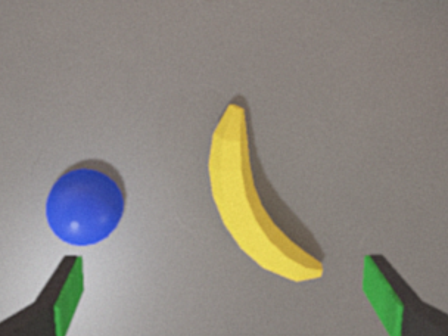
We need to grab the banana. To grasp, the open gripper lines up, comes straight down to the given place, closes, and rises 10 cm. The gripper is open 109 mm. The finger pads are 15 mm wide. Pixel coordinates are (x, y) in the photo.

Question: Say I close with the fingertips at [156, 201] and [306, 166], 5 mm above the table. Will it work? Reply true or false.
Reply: true
